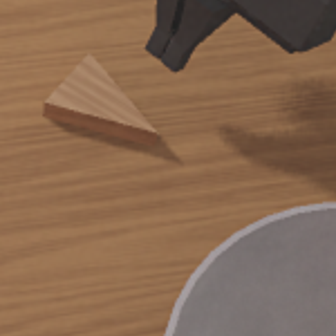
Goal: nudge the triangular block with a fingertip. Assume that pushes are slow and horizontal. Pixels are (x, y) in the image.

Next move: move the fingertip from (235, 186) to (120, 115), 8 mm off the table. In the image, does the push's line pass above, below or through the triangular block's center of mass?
Through it

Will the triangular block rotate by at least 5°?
No
